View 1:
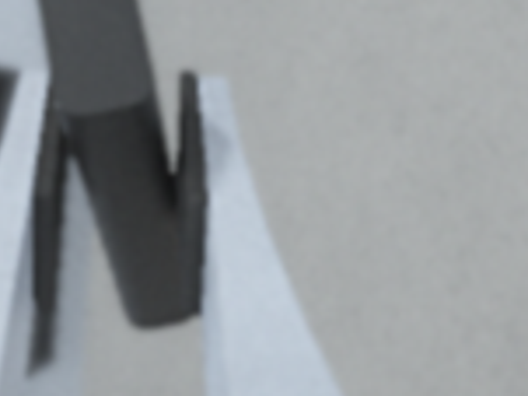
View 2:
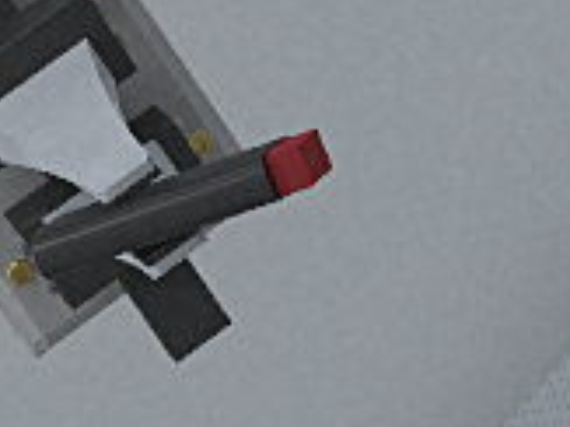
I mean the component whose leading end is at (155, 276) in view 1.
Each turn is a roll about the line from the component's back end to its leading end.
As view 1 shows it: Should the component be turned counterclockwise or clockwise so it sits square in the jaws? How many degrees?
11° clockwise

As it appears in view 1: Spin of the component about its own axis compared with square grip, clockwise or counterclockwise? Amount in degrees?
11° counterclockwise

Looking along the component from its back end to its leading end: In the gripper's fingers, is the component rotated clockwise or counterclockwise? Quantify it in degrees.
11° counterclockwise

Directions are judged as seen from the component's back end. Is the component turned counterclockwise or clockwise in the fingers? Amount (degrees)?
11° counterclockwise
